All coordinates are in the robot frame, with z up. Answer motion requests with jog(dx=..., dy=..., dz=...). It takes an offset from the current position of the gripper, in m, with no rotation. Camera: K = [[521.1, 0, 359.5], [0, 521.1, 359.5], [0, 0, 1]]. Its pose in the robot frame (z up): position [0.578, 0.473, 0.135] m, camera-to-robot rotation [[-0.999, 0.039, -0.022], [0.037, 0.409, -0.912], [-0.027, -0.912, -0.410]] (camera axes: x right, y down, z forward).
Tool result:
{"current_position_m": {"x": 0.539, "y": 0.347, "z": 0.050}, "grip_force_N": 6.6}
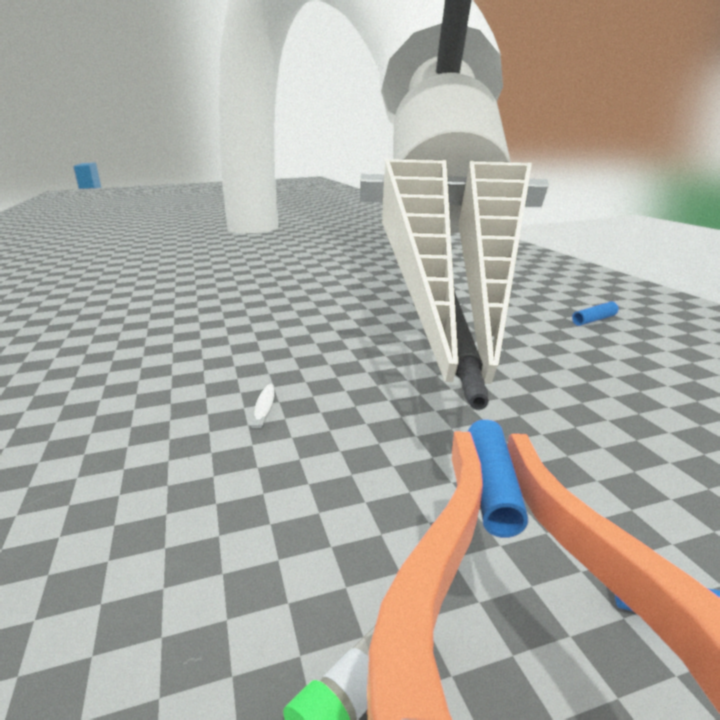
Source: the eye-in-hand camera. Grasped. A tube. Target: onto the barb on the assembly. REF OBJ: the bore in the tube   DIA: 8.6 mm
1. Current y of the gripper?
0.347
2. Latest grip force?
6.6 N
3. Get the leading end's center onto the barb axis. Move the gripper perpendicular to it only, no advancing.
jog(dx=0.000, dy=0.000, dz=0.004)
